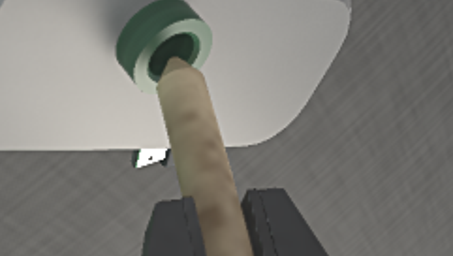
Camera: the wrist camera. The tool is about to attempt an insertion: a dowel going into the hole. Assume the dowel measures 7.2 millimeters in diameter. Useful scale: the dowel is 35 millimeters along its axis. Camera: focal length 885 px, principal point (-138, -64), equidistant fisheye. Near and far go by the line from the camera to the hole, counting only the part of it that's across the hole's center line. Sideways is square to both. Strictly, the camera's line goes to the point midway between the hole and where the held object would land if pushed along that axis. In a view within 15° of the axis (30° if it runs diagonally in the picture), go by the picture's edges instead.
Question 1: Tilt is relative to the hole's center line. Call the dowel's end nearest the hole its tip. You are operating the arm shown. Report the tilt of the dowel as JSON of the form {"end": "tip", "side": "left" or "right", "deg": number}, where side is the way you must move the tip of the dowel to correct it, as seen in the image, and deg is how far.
{"end": "tip", "side": "left", "deg": 19.5}
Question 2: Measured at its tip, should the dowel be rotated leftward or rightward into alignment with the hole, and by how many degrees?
Leftward, 19.5°
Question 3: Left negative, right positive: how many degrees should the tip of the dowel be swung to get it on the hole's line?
-19.5°
